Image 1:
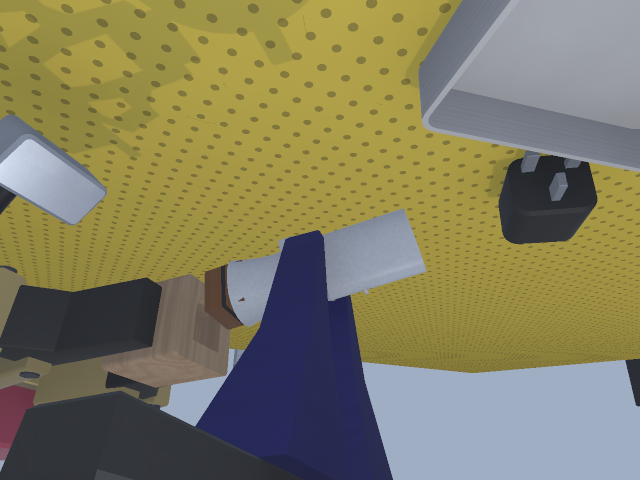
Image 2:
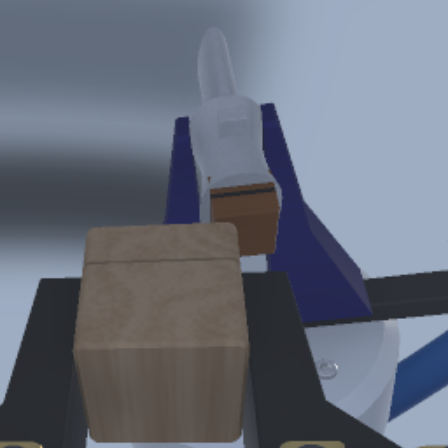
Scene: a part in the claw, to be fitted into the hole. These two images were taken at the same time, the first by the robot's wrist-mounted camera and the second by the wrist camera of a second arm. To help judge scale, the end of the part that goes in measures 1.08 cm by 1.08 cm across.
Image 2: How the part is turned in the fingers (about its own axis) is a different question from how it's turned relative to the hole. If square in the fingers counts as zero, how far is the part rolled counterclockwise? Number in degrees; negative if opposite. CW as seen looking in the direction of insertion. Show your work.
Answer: Across its tip, its midline runs from [215, 239] to [276, 233]
Square in the fingers, that would run from [215, 241] to [276, 231]
So it's rolled about 5° counterclockwise
Final answer: +5
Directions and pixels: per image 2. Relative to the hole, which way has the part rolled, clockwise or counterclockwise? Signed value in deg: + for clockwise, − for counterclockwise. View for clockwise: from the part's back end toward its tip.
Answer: +2
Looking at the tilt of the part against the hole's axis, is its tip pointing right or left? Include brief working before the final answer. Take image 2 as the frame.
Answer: Tip at [245, 236]
30 mm back along its center line: [224, 123]
If it were straight, that would be at [234, 140]
The difference has a component of 9.5 px left
At about 5.15 px/mm, that's 9.5 / 5.15 = 1.8 mm
Its back end leans asin(1.8 / 30) = 3° that way, so its tip points right
Final answer: Right
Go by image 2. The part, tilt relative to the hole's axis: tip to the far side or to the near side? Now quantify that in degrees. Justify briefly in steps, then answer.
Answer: Tip at [245, 236]
30 mm back along its center line: [224, 123]
If it were straight, that would be at [234, 140]
The difference has a component of 18.6 px to the near side
At about 4.51 px/mm, that's 18.6 / 4.51 = 4.1 mm
Its back end leans asin(4.1 / 30) = 8° that way, so its tip points to the far side
Final answer: Far side, 8°
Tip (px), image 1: [215, 301]
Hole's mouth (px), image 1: [208, 325]
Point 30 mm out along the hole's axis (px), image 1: [308, 305]
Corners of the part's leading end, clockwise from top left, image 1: [204, 273], [225, 292], [226, 328], [204, 311]
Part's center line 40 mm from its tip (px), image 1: [374, 250]
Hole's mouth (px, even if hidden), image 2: [162, 280]
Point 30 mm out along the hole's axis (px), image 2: [163, 172]
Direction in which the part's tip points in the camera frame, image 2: [0.02, 0.83, -0.56]
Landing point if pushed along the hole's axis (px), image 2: [251, 282]
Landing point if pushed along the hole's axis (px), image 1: [175, 310]
